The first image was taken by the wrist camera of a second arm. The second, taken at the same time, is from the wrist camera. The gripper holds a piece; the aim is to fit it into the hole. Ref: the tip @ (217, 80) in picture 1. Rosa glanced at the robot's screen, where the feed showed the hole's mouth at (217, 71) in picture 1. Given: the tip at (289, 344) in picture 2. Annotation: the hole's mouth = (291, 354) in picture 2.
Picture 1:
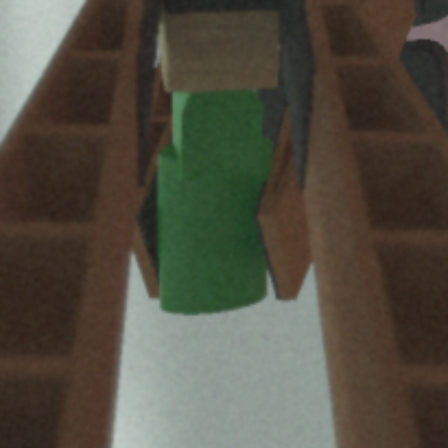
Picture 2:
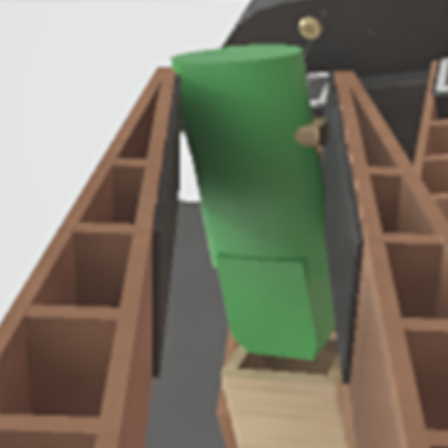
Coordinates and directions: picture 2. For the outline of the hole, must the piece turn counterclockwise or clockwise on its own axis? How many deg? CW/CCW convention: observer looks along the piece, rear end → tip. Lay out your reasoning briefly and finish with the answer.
Across its tip, its midline runs from (257, 340) to (322, 347)
Matched to the hole, that would run from (256, 342) to (323, 346)
So it's rolled about 5° clockwise
Answer: 5° counterclockwise
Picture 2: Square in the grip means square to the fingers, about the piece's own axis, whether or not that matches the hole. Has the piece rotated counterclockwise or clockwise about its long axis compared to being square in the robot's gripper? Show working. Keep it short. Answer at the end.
Across its tip, its midline runs from (257, 340) to (322, 347)
Square in the fingers, that would run from (253, 349) to (324, 338)
So it's rolled about 28° clockwise
Answer: Clockwise
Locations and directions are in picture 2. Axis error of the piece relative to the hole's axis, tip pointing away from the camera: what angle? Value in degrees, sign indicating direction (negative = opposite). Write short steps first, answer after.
Tip at (289, 344)
30 mm back along its center line: (249, 136)
If it were straight, that would be at (245, 140)
The difference has a component of 3.4 px farther from the camera
At about 2.91 px/mm, that's 3.4 / 2.91 = 1.2 mm
Its rear end leans asin(1.2 / 30) = 2° that way, so its tip points closer to the camera
Answer: -2
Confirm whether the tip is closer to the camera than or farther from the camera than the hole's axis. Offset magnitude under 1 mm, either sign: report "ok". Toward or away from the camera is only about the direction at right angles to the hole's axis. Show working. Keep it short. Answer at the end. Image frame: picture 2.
Picture 2: tip at (289, 344), hole at (291, 354)
Picture 1: tip at (217, 80), hole at (217, 71)
Let g be the gap along the axis, d the offset away from picture 2's camera, and s the offset to the right in picture 2
s ≈ 0.1 mm
In picture 2 it looks 1.4 mm out along the axis: 0.84 g + 0.54 d = 1.4
In picture 1 it looks 0.0 mm across the axis (right is positive): -0.31 d + 0.95 s = 0.0
Solving: g = 1.5 mm, d = 0.3 mm
Answer: ok
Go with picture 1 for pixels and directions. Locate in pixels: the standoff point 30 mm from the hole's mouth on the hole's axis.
(213, 232)
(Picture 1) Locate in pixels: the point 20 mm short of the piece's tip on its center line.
(215, 192)
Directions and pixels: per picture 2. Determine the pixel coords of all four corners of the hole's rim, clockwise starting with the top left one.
(257, 335), (345, 339), (327, 375), (236, 369)
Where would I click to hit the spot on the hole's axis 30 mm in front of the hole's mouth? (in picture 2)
(247, 152)
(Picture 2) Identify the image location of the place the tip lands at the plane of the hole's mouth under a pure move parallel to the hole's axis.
(291, 353)
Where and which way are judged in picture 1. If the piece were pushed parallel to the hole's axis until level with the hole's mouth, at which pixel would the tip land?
(217, 71)
